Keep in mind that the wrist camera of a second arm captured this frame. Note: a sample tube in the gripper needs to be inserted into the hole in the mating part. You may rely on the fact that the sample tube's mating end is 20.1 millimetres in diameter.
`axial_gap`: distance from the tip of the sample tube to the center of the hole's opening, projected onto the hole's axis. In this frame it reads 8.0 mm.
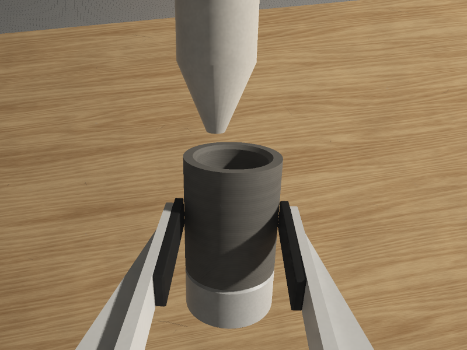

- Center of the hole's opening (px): (233, 155)
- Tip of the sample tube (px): (215, 131)
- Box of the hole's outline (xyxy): [197, 145, 269, 167]
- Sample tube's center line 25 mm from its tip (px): (216, 31)
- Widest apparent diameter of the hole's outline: 72 px
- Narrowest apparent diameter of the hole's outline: 22 px
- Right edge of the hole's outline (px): (268, 156)
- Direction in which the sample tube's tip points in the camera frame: [-0.03, 0.93, 0.37]
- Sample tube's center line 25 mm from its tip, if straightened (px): (216, 31)
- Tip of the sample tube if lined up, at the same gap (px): (233, 128)
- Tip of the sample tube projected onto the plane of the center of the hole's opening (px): (215, 159)

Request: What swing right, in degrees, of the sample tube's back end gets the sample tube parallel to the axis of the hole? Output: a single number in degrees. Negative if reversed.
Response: 0

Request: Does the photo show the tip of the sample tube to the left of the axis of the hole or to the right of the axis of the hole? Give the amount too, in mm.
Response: Left, 5 mm

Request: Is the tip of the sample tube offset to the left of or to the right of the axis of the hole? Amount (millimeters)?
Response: Left, 5 mm

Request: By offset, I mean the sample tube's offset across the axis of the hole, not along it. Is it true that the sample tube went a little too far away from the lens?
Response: No

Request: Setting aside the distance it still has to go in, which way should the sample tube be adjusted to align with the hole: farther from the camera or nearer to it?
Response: Farther
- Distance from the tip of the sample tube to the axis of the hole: 6 mm
